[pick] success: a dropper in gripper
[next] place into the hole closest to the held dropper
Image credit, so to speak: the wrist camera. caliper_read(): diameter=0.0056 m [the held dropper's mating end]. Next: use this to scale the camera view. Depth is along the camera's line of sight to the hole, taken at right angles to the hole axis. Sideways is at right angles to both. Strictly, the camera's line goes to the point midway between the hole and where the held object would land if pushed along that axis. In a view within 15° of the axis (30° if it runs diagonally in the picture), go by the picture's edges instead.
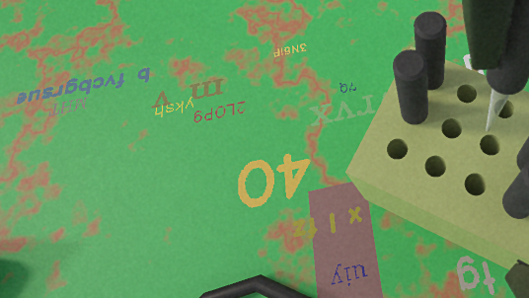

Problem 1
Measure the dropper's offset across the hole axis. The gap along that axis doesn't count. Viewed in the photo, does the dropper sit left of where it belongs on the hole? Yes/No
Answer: Yes
